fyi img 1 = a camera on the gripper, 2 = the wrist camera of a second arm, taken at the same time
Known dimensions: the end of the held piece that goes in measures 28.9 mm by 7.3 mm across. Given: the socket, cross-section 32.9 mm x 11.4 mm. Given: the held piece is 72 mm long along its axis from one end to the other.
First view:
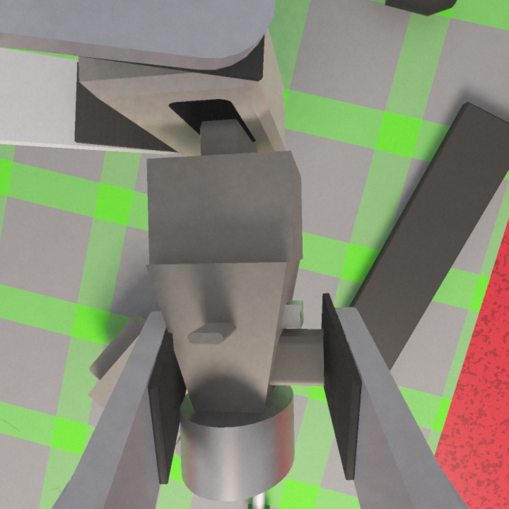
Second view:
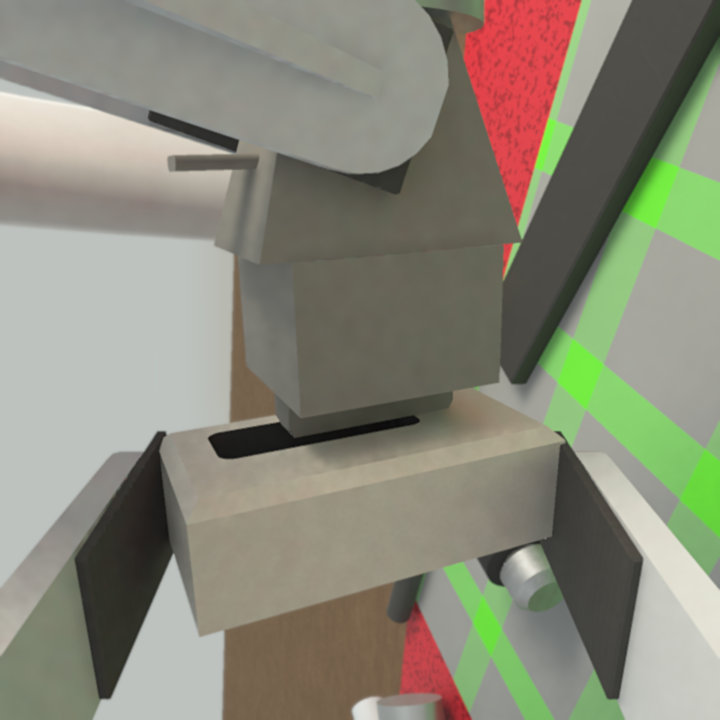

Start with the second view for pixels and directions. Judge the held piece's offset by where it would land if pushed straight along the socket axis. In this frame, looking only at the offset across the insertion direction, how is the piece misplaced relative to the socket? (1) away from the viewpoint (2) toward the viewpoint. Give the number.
1

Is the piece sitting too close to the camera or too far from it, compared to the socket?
Too far

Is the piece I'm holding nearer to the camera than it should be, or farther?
It's farther than it should be.

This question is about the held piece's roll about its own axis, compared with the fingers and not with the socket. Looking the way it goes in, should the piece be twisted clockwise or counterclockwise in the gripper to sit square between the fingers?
It should be twisted clockwise in the gripper.

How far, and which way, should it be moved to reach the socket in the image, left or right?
8.2 mm left
